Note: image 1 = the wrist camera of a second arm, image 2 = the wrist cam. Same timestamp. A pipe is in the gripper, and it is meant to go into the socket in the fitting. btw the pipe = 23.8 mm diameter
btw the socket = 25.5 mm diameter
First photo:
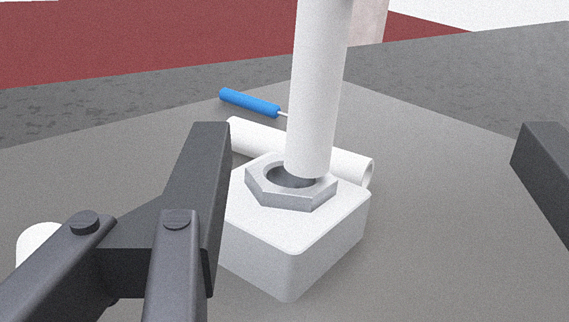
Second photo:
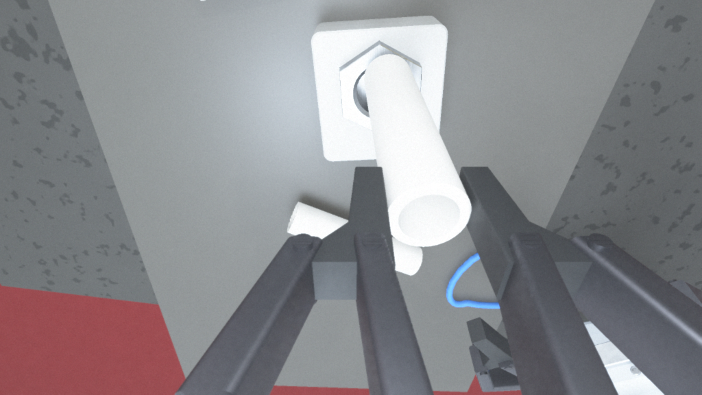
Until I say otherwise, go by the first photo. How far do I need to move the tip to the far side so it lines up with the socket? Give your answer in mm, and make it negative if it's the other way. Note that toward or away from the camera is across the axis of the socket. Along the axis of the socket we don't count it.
-5.4

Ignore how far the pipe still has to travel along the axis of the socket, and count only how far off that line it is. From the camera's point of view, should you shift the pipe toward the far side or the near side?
The near side

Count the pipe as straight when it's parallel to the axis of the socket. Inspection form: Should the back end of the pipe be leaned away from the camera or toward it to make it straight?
The back end should be leaned 4° away from the camera.

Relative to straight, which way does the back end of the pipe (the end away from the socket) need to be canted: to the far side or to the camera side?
Far side

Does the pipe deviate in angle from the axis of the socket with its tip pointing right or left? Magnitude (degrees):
right, 1°
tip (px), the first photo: (306, 165)
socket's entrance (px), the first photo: (291, 173)
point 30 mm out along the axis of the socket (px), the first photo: (297, 119)
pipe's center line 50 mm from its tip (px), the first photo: (317, 74)
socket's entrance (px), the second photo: (380, 93)
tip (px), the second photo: (387, 78)
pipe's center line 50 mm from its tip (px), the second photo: (401, 125)
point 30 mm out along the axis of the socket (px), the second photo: (385, 115)
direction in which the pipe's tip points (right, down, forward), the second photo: [-0.03, -0.63, 0.78]
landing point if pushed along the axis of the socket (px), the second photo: (387, 76)
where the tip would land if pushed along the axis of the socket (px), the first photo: (305, 170)

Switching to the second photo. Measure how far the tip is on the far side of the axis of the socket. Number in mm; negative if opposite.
-7.4

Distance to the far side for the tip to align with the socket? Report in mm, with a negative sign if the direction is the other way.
7.4
